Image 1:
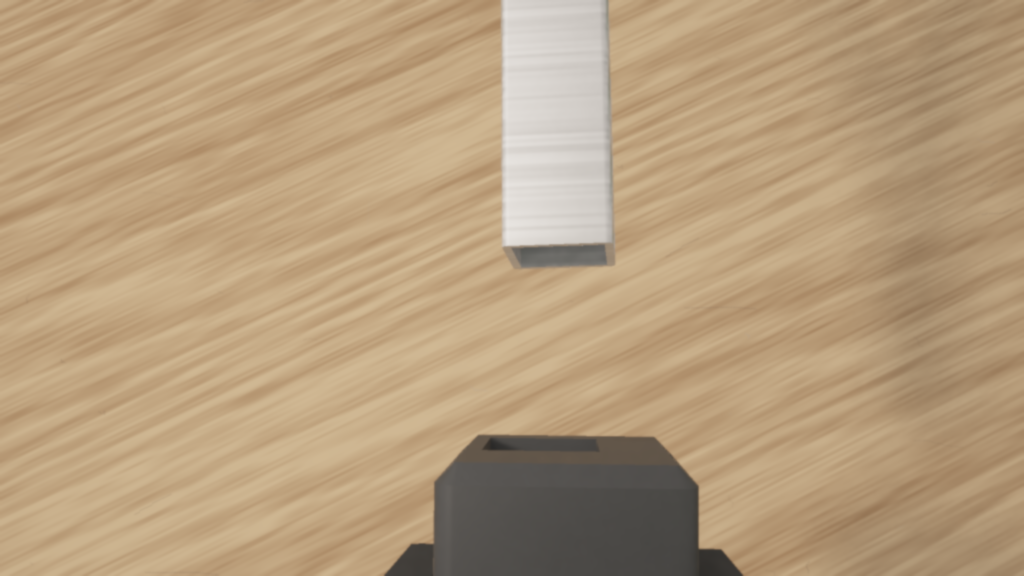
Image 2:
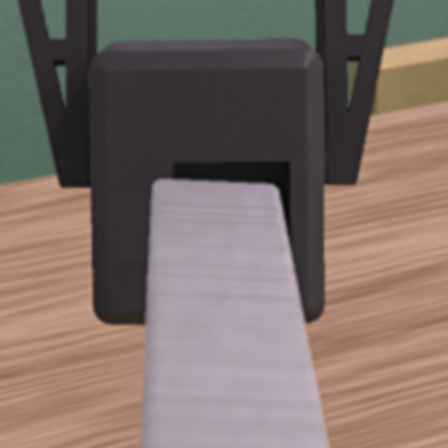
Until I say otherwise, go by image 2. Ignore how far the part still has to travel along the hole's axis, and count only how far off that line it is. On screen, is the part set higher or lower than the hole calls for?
higher
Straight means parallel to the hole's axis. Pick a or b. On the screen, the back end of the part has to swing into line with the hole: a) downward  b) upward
b
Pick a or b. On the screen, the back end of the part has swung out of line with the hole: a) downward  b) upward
a
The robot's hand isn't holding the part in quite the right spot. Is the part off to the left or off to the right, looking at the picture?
It's off to the left.
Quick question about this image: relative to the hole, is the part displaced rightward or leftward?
It's displaced leftward.
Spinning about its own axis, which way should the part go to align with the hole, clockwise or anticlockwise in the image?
It should go anticlockwise.
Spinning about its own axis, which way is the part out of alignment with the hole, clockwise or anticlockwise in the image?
It's out clockwise.
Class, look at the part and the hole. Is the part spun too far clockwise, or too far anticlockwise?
clockwise
